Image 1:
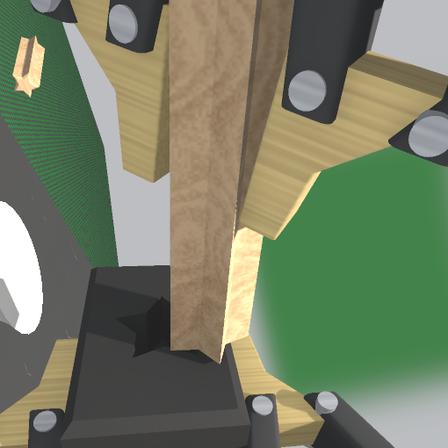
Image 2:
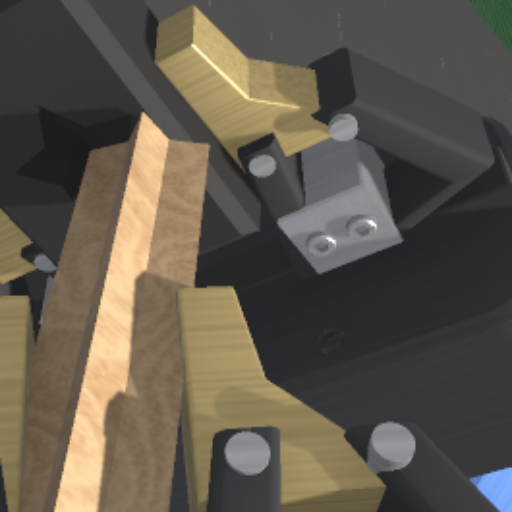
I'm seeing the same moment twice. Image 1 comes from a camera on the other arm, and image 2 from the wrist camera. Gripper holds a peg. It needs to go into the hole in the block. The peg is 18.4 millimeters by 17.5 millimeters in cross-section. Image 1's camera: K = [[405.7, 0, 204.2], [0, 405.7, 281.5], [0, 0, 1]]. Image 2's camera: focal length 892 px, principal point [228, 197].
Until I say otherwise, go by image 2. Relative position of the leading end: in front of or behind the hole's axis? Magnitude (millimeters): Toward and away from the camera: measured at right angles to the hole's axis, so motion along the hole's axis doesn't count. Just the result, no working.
in front, 3.9 mm
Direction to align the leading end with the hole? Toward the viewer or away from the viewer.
away
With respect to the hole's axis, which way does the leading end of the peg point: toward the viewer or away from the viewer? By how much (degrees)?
toward, 1°
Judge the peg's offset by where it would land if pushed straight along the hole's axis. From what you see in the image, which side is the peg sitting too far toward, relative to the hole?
The right
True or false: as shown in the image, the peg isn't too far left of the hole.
True
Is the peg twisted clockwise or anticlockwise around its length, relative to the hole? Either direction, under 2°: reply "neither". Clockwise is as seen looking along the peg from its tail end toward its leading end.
clockwise
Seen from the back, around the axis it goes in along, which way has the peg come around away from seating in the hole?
Clockwise
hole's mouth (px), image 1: [163, 326]
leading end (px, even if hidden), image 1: [206, 337]
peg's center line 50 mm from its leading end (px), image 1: [221, 111]
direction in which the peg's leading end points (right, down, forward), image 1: [-0.05, 0.80, 0.59]
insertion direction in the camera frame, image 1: [-0.05, 0.81, 0.58]
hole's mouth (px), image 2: [85, 161]
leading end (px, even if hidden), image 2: [153, 159]
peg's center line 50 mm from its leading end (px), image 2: [102, 426]
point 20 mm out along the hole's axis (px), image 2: [60, 246]
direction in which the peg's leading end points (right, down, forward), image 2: [0.05, -0.63, 0.77]
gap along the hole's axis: 0.2 mm
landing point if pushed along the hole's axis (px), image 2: [153, 158]
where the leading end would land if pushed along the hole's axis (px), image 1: [206, 337]
